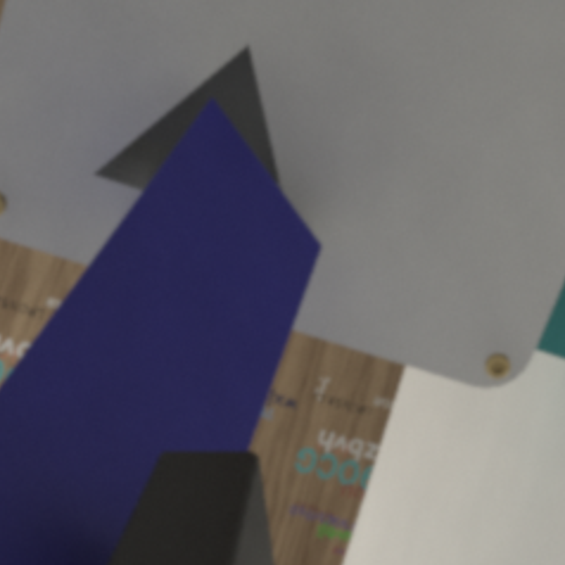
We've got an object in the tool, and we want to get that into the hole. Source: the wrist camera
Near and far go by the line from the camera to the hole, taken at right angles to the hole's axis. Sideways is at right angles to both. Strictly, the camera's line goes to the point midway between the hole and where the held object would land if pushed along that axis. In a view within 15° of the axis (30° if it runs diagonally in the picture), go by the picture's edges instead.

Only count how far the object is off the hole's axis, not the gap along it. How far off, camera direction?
4.6 mm too far from the camera.
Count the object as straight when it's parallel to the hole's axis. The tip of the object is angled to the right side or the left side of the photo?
It is angled to the right side.
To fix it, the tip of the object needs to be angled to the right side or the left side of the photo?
It needs to be angled to the left side.
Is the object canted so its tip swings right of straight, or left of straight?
Right
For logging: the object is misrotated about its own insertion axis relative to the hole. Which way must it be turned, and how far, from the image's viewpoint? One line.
clockwise 23 degrees
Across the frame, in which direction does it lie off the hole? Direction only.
right
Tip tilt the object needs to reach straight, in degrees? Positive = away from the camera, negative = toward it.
+10°
